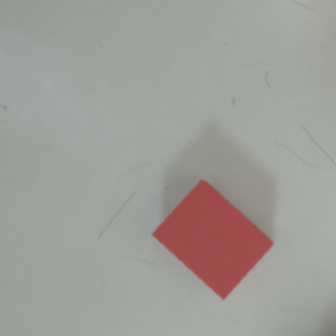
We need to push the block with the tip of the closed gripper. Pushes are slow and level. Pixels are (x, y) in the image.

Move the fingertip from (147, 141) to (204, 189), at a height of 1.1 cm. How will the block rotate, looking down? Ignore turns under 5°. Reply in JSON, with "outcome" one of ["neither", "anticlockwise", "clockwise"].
{"outcome": "clockwise"}
